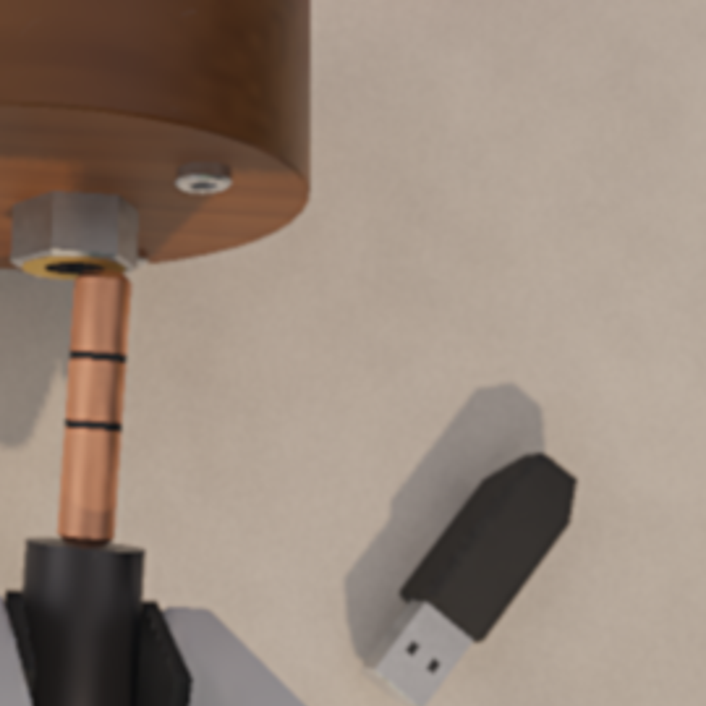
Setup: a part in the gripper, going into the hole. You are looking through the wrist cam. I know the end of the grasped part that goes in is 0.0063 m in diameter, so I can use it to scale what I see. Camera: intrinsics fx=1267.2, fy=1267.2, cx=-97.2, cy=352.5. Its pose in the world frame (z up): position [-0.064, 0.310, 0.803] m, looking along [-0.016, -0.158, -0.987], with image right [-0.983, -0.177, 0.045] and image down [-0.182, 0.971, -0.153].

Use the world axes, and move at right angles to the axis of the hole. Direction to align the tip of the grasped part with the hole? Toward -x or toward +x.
+x
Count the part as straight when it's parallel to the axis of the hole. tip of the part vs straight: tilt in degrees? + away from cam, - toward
-5°
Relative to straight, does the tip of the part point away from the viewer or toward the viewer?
toward
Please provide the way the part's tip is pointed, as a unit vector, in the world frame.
[0.10, -0.99, 0.09]
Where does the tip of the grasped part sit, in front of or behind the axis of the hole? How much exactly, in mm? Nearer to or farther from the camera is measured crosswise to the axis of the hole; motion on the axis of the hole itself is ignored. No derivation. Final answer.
Behind, 0.5 mm
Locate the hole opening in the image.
(73, 268)
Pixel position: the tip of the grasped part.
(103, 272)
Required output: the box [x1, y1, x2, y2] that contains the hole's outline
[43, 261, 104, 274]
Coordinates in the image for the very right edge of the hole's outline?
(104, 268)
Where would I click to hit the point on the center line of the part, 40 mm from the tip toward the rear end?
(78, 636)
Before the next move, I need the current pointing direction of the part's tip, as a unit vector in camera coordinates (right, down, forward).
[0.08, -0.99, 0.06]
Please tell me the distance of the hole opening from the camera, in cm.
14.2 cm
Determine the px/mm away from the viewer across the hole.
2.0
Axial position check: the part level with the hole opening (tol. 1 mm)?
Yes
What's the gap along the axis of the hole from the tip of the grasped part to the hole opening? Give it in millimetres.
0.4 mm
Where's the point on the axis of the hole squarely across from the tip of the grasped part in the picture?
(73, 271)
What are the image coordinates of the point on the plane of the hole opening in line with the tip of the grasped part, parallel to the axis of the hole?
(103, 269)
